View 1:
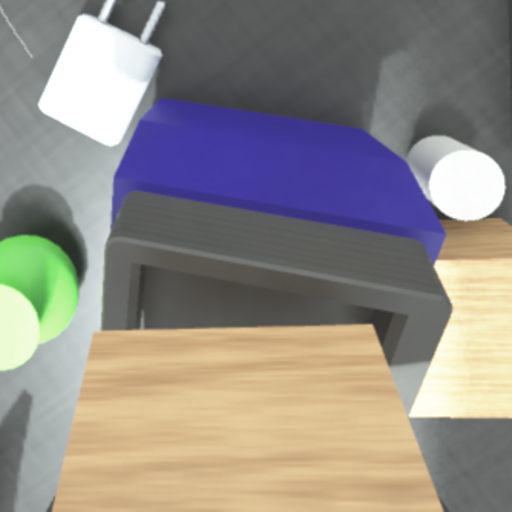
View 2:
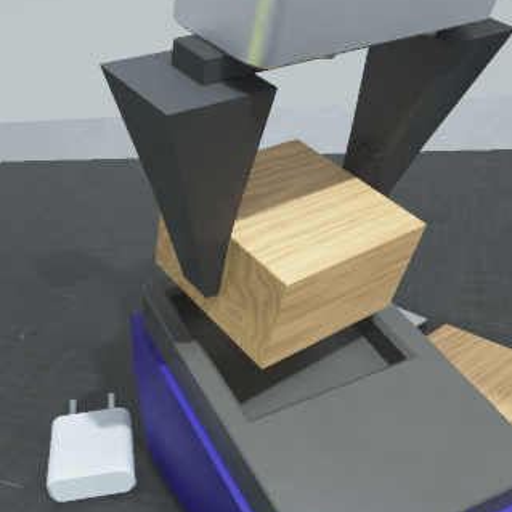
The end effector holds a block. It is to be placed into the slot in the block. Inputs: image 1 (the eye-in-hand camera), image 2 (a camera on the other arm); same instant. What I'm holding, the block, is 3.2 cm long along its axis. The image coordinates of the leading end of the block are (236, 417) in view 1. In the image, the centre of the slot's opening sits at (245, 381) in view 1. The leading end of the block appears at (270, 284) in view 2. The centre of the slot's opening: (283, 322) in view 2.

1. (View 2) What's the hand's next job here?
Swing the block's back end 5° to the left and 3° toward the viewer, pivoting on its leading end. Roll it 10° clockwise, as seen from its back end. Move the block 6.4 mm to the right and 3.5 mm toward the viewer. Then push it straight in.
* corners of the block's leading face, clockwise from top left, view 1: (93, 329), (371, 322), (357, 492), (127, 492)
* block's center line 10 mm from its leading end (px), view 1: (239, 472)
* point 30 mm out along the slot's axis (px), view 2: (296, 253)
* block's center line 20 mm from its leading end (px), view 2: (283, 234)
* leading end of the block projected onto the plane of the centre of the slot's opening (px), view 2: (265, 311)
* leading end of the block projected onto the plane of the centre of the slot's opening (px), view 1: (237, 360)
